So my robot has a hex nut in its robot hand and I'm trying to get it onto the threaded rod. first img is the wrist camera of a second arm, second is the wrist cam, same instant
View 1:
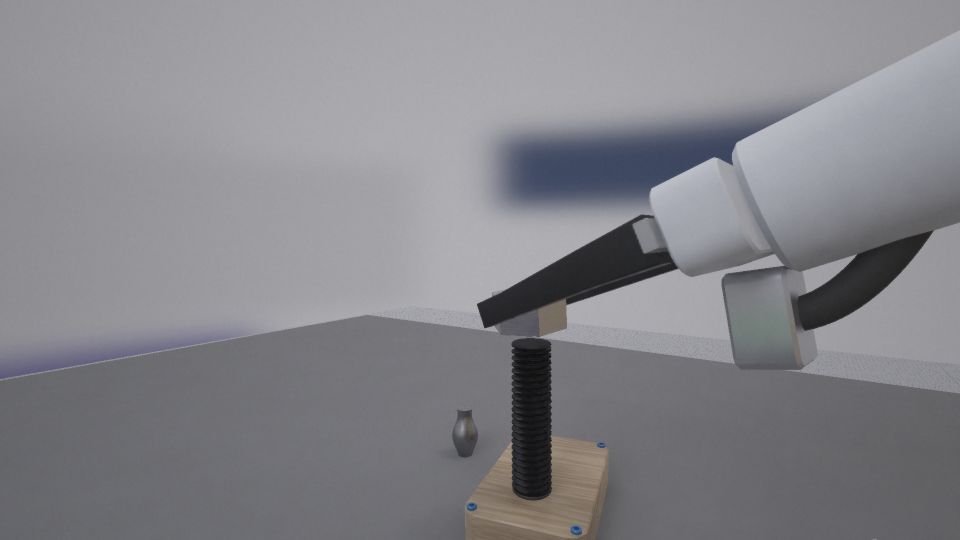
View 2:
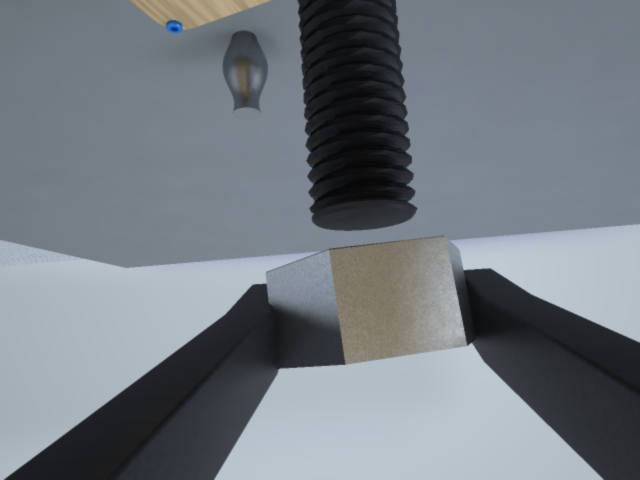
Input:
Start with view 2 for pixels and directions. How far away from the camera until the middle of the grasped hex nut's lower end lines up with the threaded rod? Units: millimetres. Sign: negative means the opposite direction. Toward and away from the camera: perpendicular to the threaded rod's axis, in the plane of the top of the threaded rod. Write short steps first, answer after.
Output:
View 2: leading end at (365, 259), threaded rod at (363, 220)
View 1: leading end at (529, 327), threaded rod at (531, 342)
Let g be the gap along the axis, d the offset away from view 2's camera, and s the offset to the right in view 2
s ≈ -0.3 mm
In view 2 it looks 8.8 mm out along the axis: 0.97 g + 0.22 d = 8.8
In view 1 it looks -1.2 mm across the axis (right is positive): -0.85 d - 0.53 s = -1.2
Solving: g = 8.7 mm, d = 1.6 mm
Answer: -1.6
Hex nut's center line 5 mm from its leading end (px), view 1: (528, 318)
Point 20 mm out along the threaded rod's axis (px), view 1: (531, 308)
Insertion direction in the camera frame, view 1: [0.01, 1.00, 0.07]
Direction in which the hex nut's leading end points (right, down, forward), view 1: [0.06, 0.99, 0.13]
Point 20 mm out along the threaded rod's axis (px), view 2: (370, 311)
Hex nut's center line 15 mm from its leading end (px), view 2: (376, 327)
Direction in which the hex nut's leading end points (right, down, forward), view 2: [-0.14, -0.97, 0.20]
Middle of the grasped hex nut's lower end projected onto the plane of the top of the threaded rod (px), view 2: (362, 221)
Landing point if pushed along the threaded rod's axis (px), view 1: (529, 341)

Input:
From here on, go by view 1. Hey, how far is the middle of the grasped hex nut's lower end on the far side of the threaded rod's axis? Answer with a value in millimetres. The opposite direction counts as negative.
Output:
1.1

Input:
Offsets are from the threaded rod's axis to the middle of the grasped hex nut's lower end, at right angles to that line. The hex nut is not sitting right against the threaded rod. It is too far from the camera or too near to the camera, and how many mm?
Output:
Too far from the camera, by 1.1 mm.
